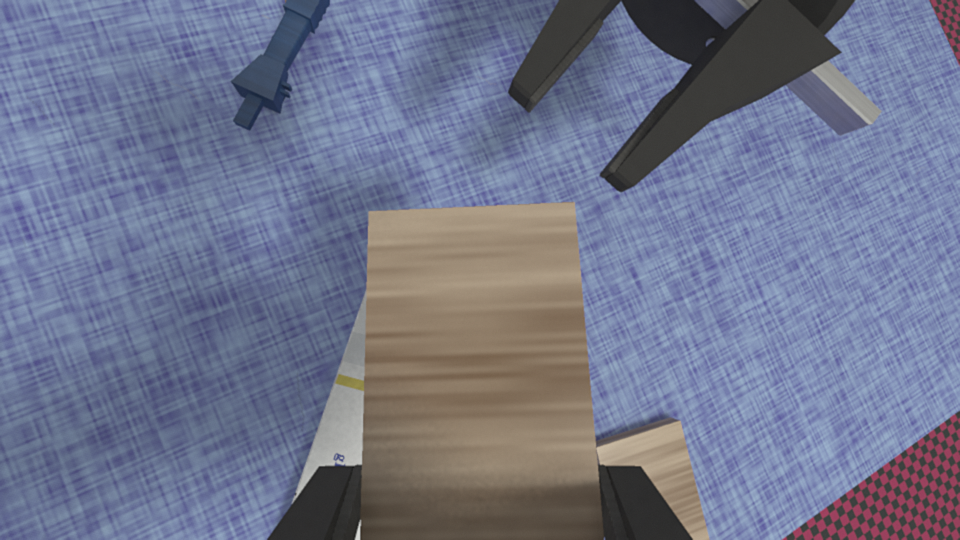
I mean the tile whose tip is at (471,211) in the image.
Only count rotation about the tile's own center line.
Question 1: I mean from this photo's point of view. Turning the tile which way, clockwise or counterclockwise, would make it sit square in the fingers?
clockwise
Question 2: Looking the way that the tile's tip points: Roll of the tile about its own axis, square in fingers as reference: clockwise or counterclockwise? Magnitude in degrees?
2° counterclockwise
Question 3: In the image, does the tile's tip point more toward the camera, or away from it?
away
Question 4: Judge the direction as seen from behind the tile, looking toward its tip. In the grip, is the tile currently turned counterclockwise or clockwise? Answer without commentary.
counterclockwise
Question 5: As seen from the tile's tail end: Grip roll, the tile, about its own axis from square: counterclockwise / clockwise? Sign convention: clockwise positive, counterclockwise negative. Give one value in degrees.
-2
